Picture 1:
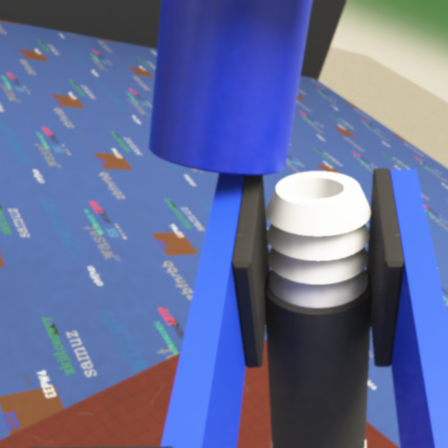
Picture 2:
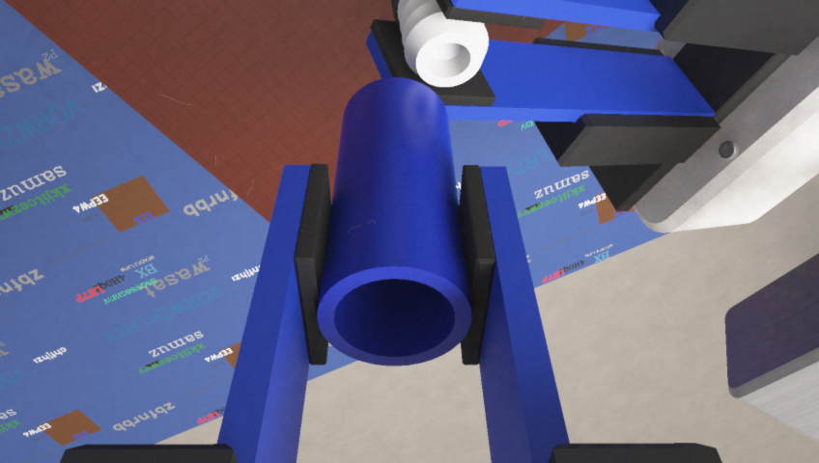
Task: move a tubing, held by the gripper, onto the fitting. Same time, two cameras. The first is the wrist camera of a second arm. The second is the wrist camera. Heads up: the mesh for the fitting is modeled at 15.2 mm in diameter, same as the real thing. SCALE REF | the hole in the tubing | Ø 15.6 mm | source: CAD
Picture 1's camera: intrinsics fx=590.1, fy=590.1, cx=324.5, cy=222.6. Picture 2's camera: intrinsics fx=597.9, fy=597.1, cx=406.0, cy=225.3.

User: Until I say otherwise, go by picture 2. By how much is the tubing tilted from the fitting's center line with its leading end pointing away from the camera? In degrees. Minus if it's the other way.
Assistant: 13.5
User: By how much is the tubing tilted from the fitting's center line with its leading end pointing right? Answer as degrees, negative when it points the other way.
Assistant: 3.5
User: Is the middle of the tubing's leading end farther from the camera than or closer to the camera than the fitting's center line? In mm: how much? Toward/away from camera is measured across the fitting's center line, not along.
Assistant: Farther, 10 mm
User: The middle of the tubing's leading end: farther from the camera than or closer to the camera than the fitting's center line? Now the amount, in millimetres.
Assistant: Farther, 10 mm
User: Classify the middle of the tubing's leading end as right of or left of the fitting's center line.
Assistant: Left
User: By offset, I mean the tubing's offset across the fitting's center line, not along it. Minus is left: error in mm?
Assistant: -12 mm
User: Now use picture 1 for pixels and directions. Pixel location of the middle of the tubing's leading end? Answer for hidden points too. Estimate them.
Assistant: [218, 157]
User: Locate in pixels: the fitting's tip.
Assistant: [318, 187]
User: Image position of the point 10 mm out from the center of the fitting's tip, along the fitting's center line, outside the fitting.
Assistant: [317, 119]
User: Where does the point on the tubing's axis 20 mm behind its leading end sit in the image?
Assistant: [236, 15]
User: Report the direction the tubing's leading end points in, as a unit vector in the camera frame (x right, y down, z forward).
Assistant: [-0.17, 0.94, 0.29]
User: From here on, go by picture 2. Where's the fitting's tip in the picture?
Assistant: [449, 60]
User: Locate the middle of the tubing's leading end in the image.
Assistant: [395, 124]
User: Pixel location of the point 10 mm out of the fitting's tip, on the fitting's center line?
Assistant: [458, 99]
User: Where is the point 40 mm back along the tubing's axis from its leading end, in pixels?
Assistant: [394, 280]
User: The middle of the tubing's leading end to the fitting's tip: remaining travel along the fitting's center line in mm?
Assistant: 3 mm
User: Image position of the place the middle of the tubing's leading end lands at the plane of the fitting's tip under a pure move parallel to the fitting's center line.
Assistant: [394, 114]
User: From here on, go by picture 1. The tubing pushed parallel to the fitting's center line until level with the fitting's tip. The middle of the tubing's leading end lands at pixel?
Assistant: [220, 174]
